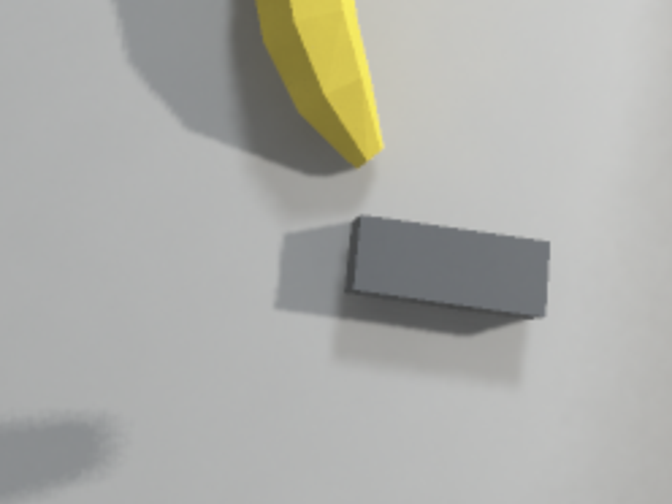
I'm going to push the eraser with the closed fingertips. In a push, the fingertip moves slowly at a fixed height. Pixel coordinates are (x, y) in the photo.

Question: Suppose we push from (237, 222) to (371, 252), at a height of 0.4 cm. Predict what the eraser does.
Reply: It slides along with almost no turn.
